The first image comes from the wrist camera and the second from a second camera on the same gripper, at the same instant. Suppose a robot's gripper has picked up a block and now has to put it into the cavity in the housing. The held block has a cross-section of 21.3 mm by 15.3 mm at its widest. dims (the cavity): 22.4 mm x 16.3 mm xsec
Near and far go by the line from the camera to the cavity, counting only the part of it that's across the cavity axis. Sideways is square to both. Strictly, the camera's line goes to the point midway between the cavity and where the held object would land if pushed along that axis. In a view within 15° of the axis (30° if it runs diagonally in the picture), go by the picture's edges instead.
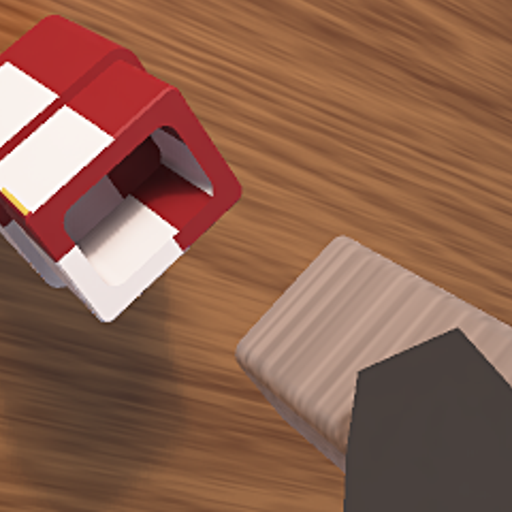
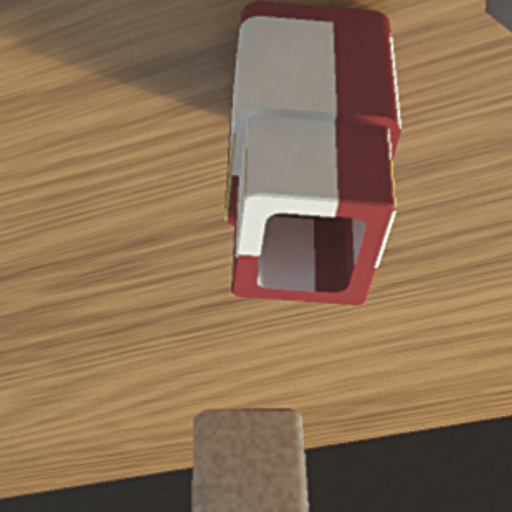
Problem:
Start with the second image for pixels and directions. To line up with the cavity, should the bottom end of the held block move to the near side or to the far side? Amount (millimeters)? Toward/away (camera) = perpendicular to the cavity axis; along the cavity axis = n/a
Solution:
Near side, 2.7 mm

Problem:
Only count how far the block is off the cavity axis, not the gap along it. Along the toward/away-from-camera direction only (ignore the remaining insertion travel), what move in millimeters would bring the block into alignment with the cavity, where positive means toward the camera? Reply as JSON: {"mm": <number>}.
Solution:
{"mm": 2.7}

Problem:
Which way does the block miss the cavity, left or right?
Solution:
left

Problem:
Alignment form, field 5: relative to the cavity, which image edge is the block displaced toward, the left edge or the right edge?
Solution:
Left edge
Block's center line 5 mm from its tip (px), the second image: x=246, y=471
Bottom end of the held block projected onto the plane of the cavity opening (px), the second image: x=251, y=262

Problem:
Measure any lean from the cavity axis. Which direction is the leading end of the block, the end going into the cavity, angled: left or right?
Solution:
left
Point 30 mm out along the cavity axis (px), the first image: x=257, y=295
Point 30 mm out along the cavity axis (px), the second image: x=311, y=426
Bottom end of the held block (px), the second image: x=245, y=437
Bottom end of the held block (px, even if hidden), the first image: x=313, y=326
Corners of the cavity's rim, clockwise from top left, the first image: x=56, y=219, x=168, y=118, x=218, y=193, x=112, y=293
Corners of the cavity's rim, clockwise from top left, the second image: x=266, y=211, x=369, y=218, x=346, y=294, x=254, y=287
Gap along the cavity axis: 30.7 mm
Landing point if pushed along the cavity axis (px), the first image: x=186, y=231

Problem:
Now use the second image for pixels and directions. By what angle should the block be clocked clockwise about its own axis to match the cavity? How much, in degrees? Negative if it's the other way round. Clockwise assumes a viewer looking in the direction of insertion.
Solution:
3
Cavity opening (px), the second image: x=308, y=254
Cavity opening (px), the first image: x=140, y=205

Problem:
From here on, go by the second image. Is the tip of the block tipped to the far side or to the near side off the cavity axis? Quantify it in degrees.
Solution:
Near side, 1°

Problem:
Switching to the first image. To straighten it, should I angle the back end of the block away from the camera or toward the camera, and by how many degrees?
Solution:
Away from the camera, 3 degrees
